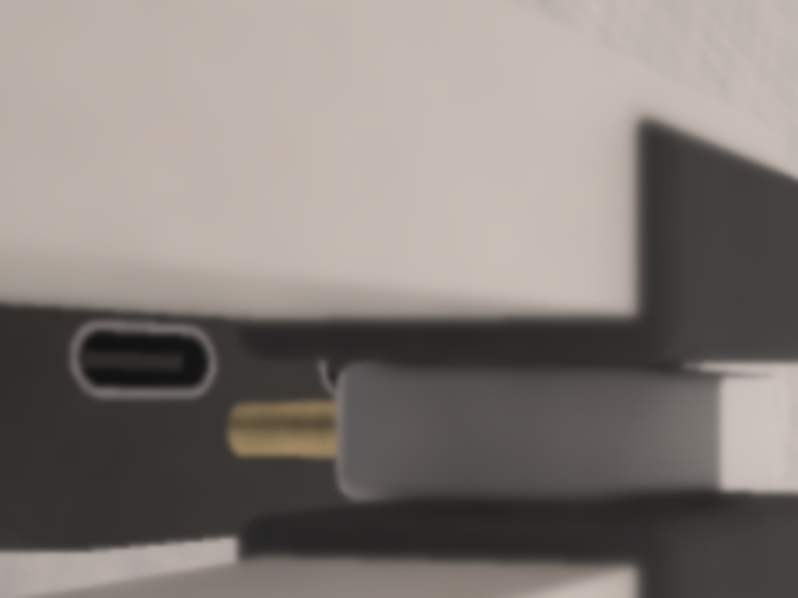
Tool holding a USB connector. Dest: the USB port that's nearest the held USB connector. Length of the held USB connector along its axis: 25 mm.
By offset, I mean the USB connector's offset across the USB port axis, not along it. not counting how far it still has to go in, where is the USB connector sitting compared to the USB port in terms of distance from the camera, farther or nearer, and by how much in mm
nearer, 1 mm
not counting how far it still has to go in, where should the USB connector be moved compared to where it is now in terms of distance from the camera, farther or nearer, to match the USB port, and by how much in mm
farther, 1 mm
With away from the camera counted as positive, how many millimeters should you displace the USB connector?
1 mm
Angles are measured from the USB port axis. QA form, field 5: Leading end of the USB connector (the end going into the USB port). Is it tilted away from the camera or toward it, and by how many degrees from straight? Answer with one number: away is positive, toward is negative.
-9°
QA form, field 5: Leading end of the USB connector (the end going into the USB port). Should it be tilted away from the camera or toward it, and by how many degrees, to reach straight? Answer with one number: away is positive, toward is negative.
9°
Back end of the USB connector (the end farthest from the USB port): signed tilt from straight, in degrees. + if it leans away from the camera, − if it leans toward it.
9°
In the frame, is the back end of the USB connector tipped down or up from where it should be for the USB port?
down
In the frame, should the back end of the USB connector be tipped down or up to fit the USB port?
up
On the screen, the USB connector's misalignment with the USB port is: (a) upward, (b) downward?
(b) downward
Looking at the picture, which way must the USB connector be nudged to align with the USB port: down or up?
Up
